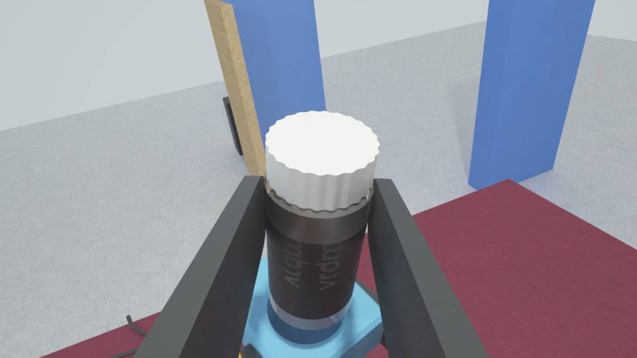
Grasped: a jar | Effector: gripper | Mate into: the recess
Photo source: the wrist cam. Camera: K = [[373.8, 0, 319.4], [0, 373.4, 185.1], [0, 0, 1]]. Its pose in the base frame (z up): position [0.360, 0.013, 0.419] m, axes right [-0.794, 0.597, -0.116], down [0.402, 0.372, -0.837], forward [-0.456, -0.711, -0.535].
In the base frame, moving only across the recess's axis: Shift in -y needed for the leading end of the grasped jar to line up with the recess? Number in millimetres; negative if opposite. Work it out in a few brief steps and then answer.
Move right ≈ -1.5 mm, along [-0.80, 0.58, -0.14]
Move away from the camera ≈ 3.1 mm, along [-0.60, -0.78, 0.19]
y: -1.5 × 0.58 + 3.1 × -0.78 = -3.3 mm
Answer: 3.3
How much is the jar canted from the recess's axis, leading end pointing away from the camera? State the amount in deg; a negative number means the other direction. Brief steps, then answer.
If it were straight, the jar would be seen about 30° from end-on
It's seen about 33° from end-on
Its back end leans 33 - 30 = 3° away from the camera, so its leading end points toward the camera
Answer: -3
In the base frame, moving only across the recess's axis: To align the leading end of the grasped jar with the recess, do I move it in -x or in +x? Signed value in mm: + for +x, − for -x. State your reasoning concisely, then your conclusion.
Move right ≈ -1.5 mm, along [-0.80, 0.58, -0.14]
Move away from the camera ≈ 3.1 mm, along [-0.60, -0.78, 0.19]
x: -1.5 × -0.8 + 3.1 × -0.6 = -0.7 mm
Answer: -0.7
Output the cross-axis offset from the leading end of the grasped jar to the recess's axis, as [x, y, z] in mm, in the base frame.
[-0.6, -3.3, 0.8]
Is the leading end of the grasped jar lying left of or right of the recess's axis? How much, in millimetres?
Right, 1.5 mm
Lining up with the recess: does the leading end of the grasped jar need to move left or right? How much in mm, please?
Left, 1.5 mm
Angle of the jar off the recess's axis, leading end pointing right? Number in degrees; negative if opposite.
-2
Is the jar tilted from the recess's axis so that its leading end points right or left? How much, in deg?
Left, 2°
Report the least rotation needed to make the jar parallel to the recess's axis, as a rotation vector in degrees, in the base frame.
[-1, 3, -1]
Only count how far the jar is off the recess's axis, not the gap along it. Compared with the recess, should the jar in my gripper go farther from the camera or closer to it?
It should go farther from the camera.
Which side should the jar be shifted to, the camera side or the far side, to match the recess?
The far side, 3.1 mm.
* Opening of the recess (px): [306, 305]
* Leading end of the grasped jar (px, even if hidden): [310, 294]
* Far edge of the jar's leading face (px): [310, 265]
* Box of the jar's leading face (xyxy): [274, 265, 345, 327]
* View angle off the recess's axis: 29°
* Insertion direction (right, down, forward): [-0.03, 0.72, 0.69]
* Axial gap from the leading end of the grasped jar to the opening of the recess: 14.6 mm
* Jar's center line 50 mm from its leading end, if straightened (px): [312, 209]
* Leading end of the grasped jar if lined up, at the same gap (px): [306, 287]
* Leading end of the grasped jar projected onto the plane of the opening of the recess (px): [310, 311]
